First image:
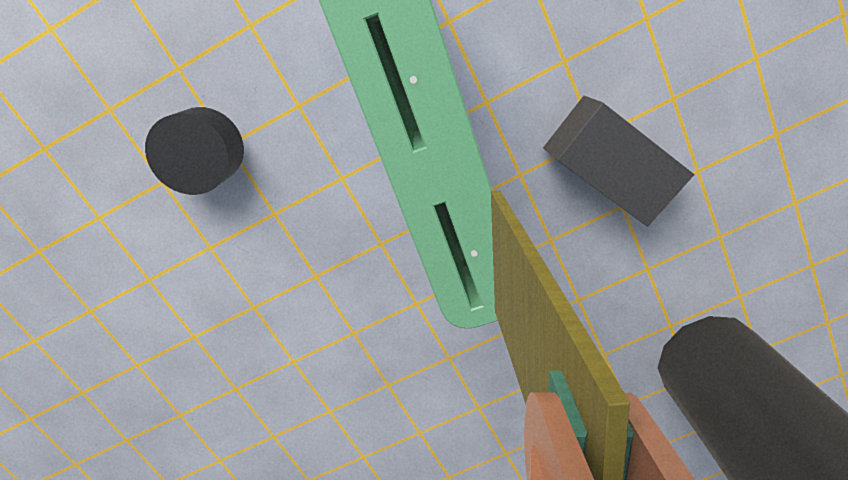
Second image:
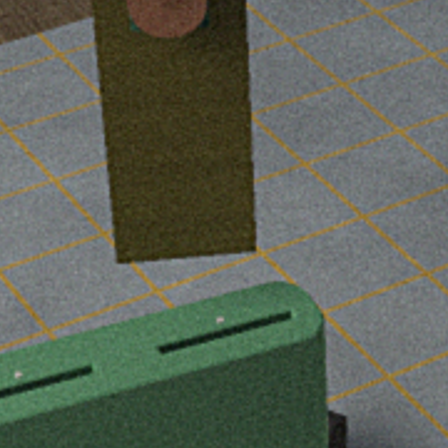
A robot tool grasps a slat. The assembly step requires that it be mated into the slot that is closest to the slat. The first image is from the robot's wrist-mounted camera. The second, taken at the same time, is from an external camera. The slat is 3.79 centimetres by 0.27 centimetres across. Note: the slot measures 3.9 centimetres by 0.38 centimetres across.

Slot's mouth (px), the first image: (459, 258)
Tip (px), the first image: (497, 253)
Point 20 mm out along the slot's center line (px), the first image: (464, 285)
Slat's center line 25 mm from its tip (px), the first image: (514, 294)
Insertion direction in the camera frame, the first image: [-0.02, -0.36, 0.93]
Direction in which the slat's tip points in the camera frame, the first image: [-0.04, -0.38, 0.93]
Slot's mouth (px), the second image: (227, 331)
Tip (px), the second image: (186, 255)
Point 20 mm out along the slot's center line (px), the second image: (222, 270)
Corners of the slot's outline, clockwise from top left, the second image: (157, 345), (290, 309), (295, 316), (161, 353)
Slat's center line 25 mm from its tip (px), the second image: (180, 175)
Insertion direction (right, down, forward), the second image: [0.03, 0.73, 0.68]
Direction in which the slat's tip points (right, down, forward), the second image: [0.02, 0.75, 0.66]
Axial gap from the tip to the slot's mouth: 19 mm
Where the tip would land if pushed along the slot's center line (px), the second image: (191, 312)
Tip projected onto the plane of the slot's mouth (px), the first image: (488, 230)
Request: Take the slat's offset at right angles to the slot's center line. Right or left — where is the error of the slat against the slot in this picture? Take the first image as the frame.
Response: Right
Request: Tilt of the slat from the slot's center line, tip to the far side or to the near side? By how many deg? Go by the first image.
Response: 1° to the near side
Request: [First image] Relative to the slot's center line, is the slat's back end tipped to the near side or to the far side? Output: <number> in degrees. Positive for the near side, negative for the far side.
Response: -1
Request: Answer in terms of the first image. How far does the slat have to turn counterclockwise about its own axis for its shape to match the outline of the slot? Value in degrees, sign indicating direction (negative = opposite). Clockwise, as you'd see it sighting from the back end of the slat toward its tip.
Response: 15
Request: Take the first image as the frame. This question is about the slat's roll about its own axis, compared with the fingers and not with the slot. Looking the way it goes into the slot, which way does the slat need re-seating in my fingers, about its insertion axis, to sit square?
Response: Clockwise
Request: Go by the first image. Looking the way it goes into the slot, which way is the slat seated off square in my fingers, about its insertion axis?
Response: Counterclockwise
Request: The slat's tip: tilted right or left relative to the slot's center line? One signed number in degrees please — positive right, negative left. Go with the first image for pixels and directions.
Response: -1
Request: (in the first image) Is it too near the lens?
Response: Yes
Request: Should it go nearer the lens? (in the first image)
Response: No
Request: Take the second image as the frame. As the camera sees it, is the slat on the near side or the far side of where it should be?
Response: the far side
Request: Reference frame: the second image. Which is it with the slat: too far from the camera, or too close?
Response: Too far from the camera, 10 mm.
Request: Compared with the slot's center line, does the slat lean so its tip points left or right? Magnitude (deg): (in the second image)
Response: 1° left
